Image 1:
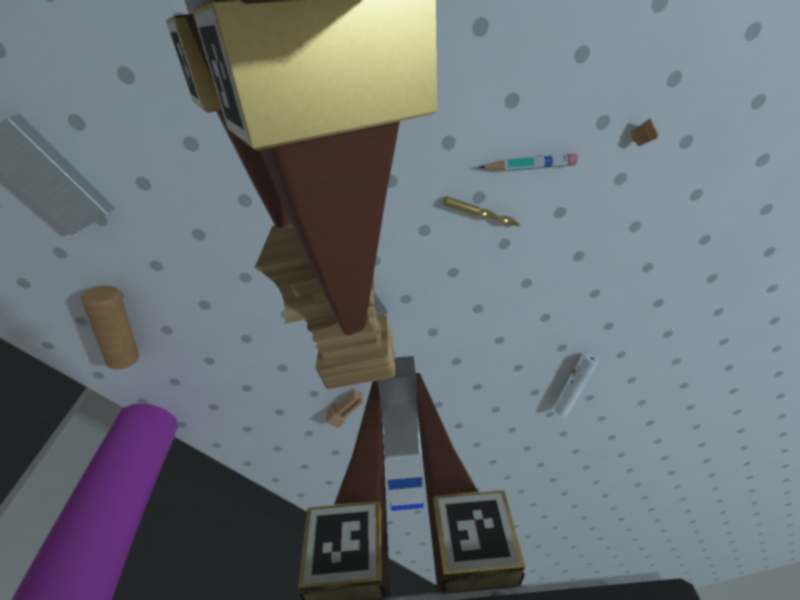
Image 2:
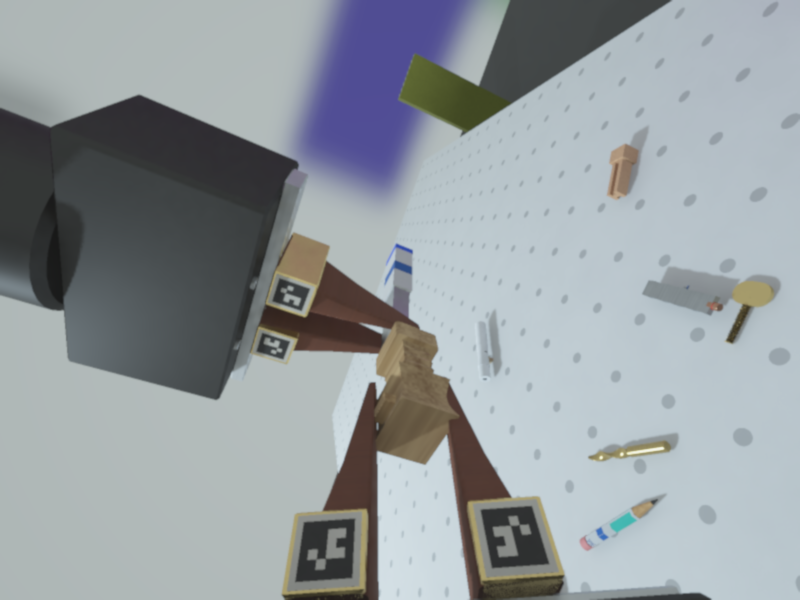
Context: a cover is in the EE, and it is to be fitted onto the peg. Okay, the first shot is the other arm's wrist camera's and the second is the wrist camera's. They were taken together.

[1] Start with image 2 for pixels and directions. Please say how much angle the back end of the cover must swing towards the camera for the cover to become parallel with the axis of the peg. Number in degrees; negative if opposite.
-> -9
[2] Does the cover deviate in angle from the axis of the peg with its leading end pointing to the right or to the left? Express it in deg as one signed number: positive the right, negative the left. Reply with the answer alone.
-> -4
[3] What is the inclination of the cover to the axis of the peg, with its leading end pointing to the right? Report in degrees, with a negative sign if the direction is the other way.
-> -4
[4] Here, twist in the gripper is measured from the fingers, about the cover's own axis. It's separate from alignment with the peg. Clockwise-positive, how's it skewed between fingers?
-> +29°
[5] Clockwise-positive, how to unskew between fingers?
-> -29°
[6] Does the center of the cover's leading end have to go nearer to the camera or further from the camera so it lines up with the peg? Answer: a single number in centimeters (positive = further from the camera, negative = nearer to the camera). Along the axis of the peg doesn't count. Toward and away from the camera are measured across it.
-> 0.98
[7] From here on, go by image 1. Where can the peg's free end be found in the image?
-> (396, 367)
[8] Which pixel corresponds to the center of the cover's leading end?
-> (361, 361)
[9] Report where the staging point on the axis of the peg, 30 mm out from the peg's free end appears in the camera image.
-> (390, 293)
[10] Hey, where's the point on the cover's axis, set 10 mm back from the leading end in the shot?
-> (351, 339)
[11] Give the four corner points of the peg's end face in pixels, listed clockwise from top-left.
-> (377, 358), (413, 355), (416, 376), (377, 379)
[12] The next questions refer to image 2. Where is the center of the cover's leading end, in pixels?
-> (405, 348)
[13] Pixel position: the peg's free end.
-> (393, 359)
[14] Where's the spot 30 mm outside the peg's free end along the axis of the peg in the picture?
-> (390, 416)
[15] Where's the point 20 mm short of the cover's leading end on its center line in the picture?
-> (408, 378)
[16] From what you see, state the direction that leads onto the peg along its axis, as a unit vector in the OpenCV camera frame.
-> [0.03, -0.60, 0.80]
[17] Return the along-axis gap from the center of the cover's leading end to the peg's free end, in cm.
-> 0.31
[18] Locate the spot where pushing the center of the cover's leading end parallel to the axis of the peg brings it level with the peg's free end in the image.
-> (405, 342)
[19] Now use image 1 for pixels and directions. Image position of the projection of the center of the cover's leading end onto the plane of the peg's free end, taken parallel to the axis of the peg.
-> (362, 368)
